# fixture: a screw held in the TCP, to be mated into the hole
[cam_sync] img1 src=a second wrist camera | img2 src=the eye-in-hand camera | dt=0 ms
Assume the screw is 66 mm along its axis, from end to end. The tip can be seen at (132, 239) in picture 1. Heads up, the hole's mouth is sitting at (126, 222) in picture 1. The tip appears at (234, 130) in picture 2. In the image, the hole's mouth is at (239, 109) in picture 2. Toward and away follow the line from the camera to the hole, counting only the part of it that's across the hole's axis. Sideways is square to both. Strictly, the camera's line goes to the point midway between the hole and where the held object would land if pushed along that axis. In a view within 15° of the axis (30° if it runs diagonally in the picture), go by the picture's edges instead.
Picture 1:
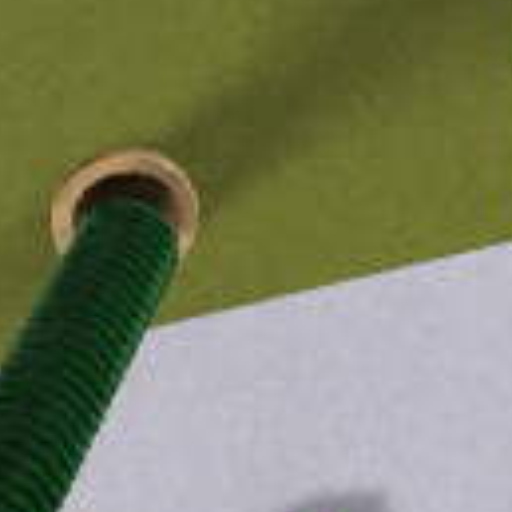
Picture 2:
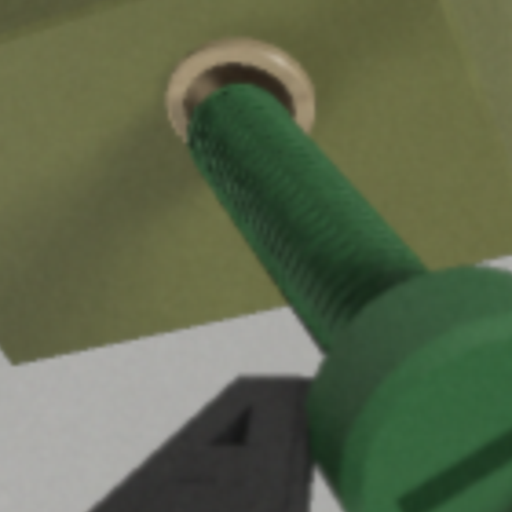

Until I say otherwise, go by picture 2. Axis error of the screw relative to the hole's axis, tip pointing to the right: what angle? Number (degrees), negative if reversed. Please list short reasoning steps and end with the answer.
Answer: Tip at (234, 130)
50 mm back along its center line: (407, 352)
If it were straight, that would be at (159, 482)
The difference has a component of 211.1 px to the right
At about 11.9 px/mm, that's 211.1 / 11.9 = 17.7 mm
Its rear end leans asin(17.7 / 50) = 21° that way, so its tip points to the left
=> -21
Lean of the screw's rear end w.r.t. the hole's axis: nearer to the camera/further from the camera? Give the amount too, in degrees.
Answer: 20° nearer
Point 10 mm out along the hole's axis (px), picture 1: (140, 265)
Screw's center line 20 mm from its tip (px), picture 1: (71, 355)
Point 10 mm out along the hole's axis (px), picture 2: (227, 163)
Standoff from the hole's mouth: 4.0 mm
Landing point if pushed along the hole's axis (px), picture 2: (239, 109)
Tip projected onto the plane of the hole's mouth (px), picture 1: (126, 222)
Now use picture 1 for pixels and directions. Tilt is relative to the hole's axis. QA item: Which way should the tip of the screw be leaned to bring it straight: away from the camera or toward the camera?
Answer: The tip should be leaned 2° away from the camera.
